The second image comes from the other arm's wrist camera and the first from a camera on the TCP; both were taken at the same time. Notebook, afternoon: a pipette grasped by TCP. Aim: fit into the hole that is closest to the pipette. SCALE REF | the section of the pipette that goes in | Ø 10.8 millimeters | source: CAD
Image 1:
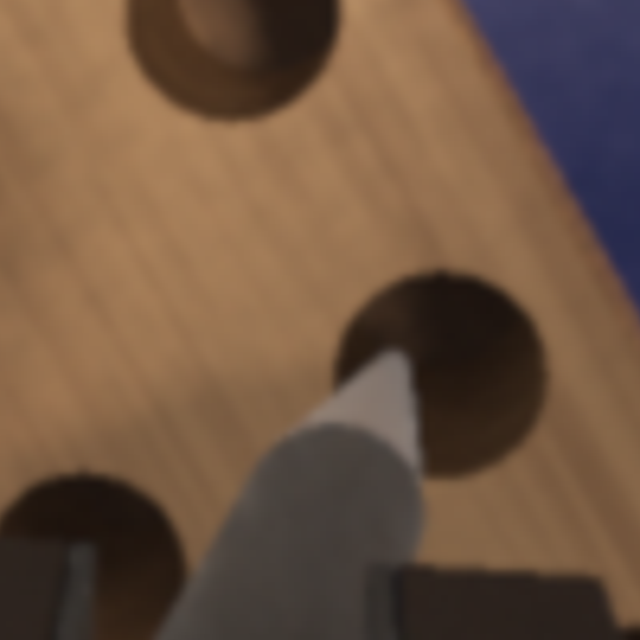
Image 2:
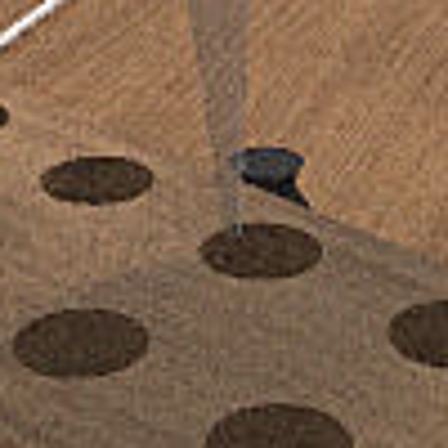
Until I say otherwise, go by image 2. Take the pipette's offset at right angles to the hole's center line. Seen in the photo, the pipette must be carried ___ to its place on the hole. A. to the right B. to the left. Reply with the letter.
A
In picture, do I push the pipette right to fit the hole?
Yes
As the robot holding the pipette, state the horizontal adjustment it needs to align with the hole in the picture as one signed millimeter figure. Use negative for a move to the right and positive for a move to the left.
-4 mm
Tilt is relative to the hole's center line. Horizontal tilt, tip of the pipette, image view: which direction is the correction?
Left
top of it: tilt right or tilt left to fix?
right
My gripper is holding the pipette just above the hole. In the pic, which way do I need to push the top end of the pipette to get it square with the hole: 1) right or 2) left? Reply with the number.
1
